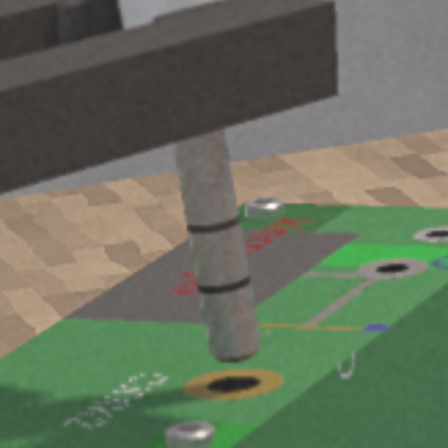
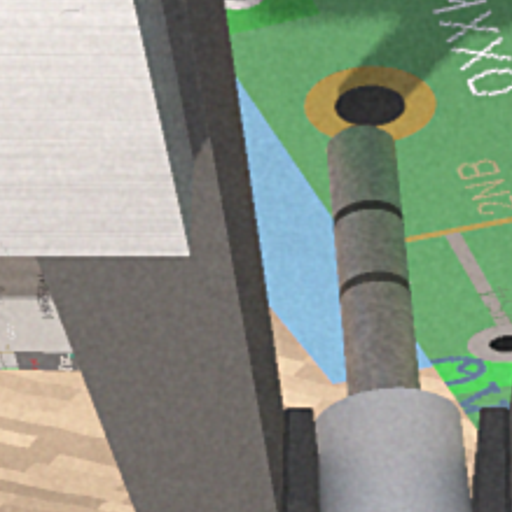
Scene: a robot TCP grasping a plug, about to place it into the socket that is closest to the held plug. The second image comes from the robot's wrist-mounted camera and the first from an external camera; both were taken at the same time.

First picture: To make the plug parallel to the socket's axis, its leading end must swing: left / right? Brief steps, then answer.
Leading end at (236, 357)
20 mm back along its center line: (208, 197)
If it were straight, that would be at (222, 195)
The difference has a component of 13.5 px left
At about 8.43 px/mm, that's 13.5 / 8.43 = 1.6 mm
Its rear end leans asin(1.6 / 20) = 5° that way, so its leading end points right
Answer: left

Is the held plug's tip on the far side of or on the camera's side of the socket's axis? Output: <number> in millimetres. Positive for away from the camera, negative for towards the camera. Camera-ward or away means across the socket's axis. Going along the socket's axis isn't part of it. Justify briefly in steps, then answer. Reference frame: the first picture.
The first picture: leading end at (236, 357), socket at (233, 384)
The second picture: leading end at (360, 139), socket at (370, 106)
Let g be the gap along the axis, d the offset away from the first picture's camera, and s the offset to the right in the first picture
s ≈ 0.7 mm
In the first picture it looks 3.2 mm out along the axis: 0.96 g + 0.29 d = 3.2
In the second picture it looks -1.0 mm across the axis (right is positive): 0.69 d - 0.73 s = -1.0
Solving: g = 3.5 mm, d = -0.7 mm
Answer: -0.7

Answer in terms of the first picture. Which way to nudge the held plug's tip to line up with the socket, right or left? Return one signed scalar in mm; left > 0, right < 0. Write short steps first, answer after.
Leading end at (236, 357), socket at (233, 384)
Gap along the axis ≈ 3.6 mm
Pushed straight in, it lands at (239, 385)
Its miss has a component of 5.7 px right
Scale that way ≈ 8.27 px/mm
Offset = 5.7 / 8.27 = 0.7 mm
Answer: 0.7

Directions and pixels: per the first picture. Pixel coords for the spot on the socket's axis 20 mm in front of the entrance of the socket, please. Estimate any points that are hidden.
(219, 224)

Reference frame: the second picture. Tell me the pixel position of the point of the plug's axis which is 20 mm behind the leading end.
(377, 325)

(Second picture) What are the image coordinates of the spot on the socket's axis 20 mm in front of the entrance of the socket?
(375, 296)

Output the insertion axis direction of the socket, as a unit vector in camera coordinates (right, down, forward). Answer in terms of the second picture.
[-0.03, -0.94, 0.34]

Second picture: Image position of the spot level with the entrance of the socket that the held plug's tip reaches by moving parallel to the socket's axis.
(359, 105)

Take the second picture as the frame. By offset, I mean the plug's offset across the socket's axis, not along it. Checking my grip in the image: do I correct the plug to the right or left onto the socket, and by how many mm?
Right, 1.0 mm

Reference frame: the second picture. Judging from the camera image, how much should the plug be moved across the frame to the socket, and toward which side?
1.0 mm toward the right
